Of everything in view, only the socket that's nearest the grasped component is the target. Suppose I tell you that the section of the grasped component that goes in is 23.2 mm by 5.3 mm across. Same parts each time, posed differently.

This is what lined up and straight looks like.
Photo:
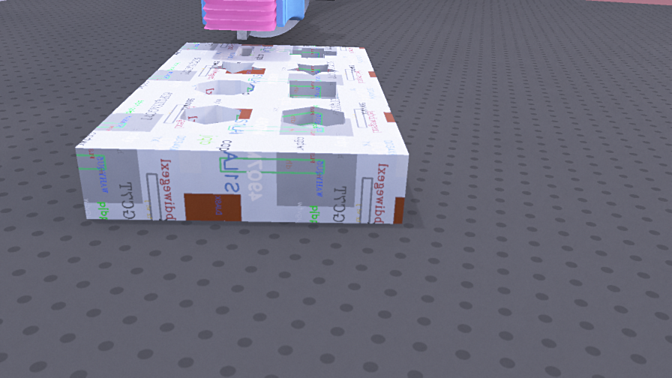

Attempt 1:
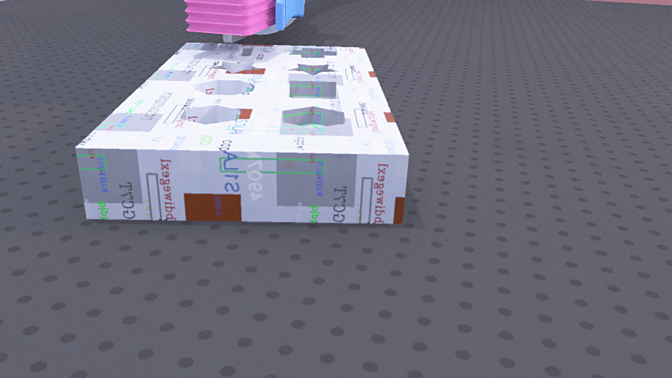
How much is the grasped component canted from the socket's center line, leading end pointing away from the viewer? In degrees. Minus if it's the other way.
0
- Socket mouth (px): (244, 50)
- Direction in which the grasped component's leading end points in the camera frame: [-0.03, 0.91, 0.42]

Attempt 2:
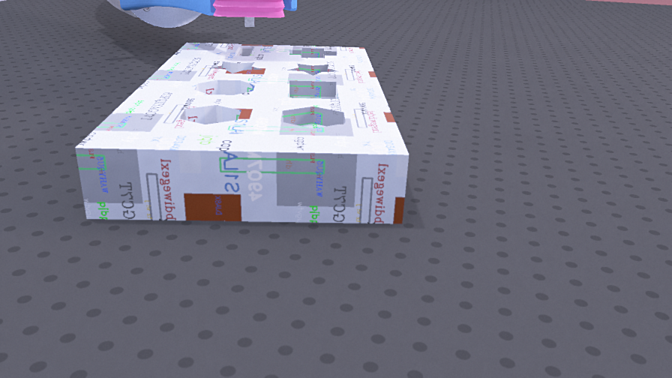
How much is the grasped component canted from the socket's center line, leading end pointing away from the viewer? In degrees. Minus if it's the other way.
0
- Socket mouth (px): (244, 50)
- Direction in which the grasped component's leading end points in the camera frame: [-0.03, 0.91, 0.42]

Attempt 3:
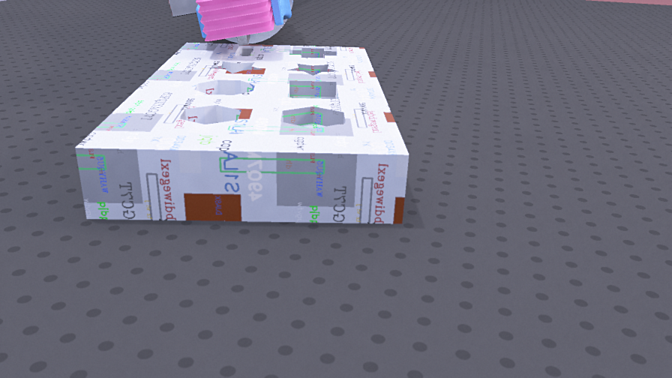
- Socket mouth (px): (244, 50)
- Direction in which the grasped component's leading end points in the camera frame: [0.15, 0.90, 0.42]

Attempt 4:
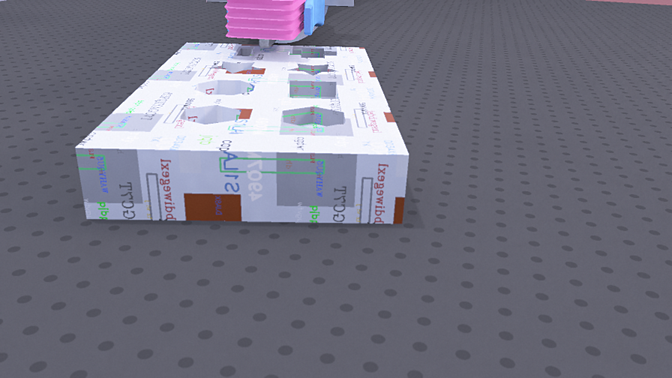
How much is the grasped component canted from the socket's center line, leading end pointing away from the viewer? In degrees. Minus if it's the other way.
0
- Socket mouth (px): (244, 50)
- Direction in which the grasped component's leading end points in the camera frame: [-0.03, 0.91, 0.42]

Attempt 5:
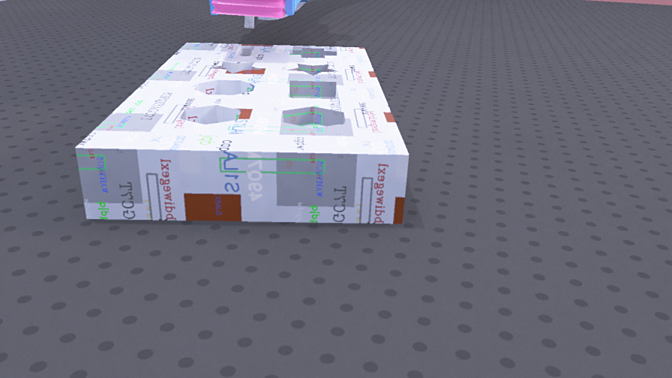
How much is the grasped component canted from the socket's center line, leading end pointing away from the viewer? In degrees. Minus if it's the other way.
-4
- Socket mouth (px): (244, 50)
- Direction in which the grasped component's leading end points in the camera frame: [-0.07, 0.93, 0.35]

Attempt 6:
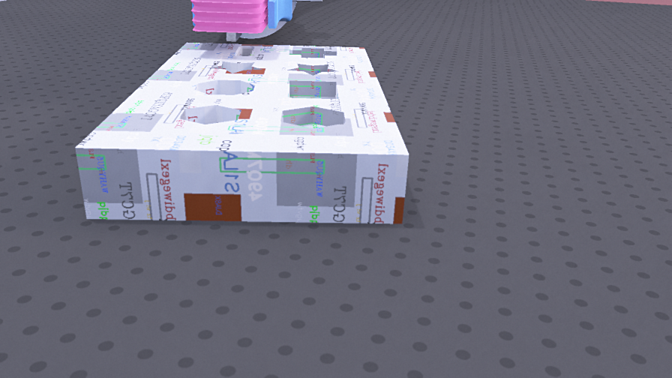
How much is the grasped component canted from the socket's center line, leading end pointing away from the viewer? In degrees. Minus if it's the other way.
0
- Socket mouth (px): (244, 50)
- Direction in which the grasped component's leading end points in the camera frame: [-0.03, 0.91, 0.42]

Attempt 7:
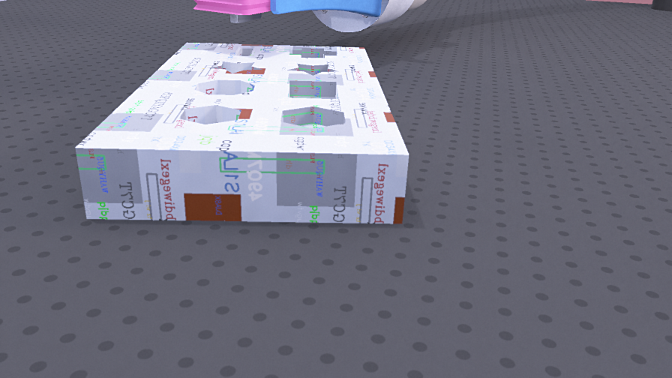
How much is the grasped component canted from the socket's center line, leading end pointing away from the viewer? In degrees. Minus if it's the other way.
0
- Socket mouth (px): (244, 50)
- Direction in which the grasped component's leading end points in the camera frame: [-0.04, 0.91, 0.42]
